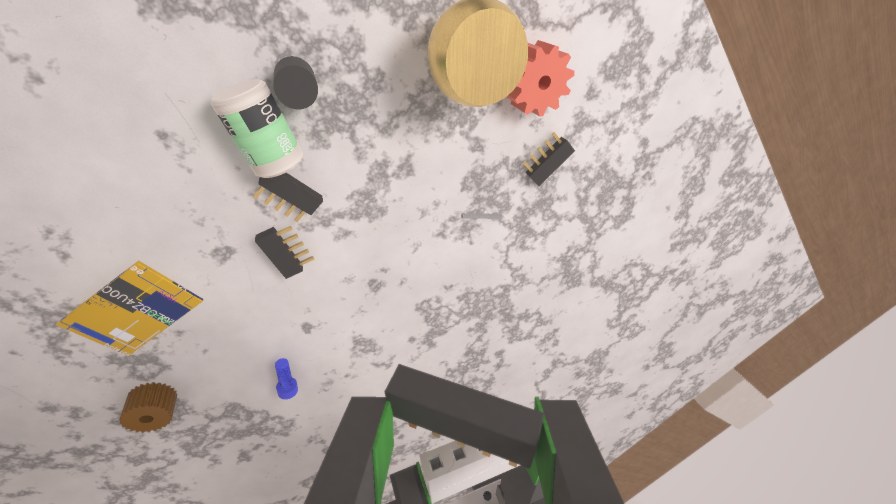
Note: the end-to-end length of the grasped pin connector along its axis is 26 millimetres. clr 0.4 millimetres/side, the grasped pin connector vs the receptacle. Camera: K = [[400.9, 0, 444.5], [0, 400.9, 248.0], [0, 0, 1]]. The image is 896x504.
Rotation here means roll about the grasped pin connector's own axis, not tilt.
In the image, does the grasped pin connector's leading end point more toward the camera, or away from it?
Away
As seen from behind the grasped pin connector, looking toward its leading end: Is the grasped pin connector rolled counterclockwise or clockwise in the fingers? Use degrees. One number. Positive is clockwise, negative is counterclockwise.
19.2
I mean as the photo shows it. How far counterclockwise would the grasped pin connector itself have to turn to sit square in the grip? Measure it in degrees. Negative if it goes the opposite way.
19.2
